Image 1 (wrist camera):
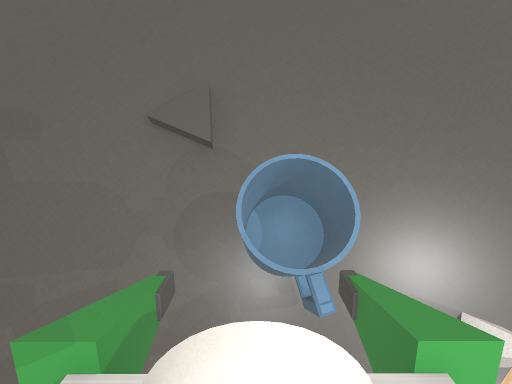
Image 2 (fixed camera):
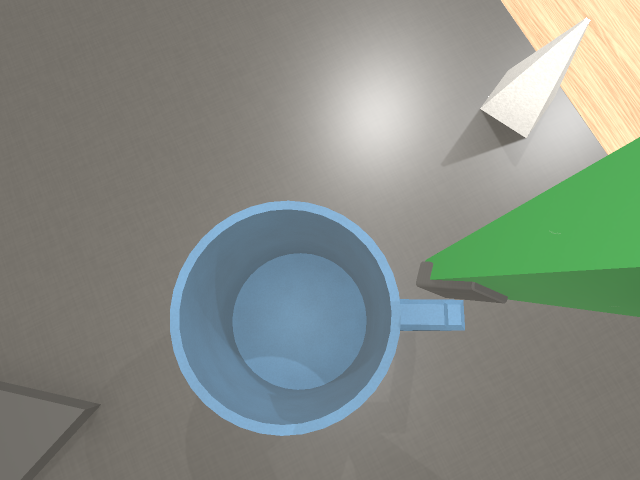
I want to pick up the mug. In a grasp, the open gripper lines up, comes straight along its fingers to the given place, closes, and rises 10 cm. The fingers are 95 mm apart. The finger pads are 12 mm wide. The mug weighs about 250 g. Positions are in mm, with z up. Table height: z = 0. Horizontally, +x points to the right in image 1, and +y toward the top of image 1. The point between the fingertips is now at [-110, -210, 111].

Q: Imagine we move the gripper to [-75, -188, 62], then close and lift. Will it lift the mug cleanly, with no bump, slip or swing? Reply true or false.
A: true

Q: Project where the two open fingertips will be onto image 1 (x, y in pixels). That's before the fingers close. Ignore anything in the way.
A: [240, 251] and [363, 251]

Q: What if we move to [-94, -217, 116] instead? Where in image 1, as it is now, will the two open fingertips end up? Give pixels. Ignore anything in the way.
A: [199, 295] and [371, 295]

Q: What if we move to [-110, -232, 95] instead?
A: [178, 319] and [334, 319]

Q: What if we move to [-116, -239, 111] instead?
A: [158, 337] and [331, 337]

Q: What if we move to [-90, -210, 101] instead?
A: [212, 282] and [367, 281]

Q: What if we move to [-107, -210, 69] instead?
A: [195, 281] and [326, 281]

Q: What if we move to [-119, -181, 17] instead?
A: [196, 248] and [298, 248]

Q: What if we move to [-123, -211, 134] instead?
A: [135, 284] and [326, 283]

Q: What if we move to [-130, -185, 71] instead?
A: [166, 246] and [293, 246]
